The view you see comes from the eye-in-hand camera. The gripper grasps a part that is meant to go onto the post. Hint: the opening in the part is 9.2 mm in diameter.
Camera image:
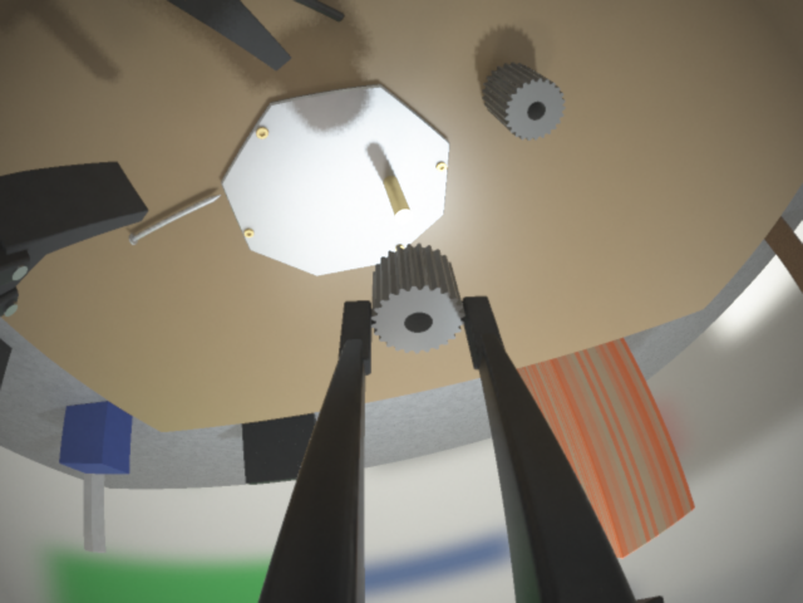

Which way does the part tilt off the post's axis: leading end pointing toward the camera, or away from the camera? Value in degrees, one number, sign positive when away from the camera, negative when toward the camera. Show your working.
Leading end at (413, 277)
20 mm back along its center line: (417, 315)
If it were straight, that would be at (427, 322)
The difference has a component of 8.1 px toward the camera
At about 1.6 px/mm, that's 8.1 / 1.6 = 5.1 mm
Its back end leans asin(5.1 / 20) = 15° that way, so its leading end points away from the camera
Final answer: +15
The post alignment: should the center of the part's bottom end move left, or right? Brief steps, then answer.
Leading end at (413, 277), post at (404, 217)
Gap along the axis ≈ 33.1 mm
Pushed straight on, it lands at (393, 220)
Its miss has a component of 10.7 px left
Scale that way ≈ 2.34 px/mm
Offset = 10.7 / 2.34 = 4.6 mm
Final answer: right
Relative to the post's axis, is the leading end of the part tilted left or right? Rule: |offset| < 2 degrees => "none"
right
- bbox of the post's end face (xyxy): [395, 209, 412, 223]
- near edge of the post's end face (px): (401, 210)
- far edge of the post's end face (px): (406, 223)
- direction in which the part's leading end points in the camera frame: [-0.03, -0.68, 0.73]
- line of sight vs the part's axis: 38 degrees
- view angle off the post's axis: 42 degrees
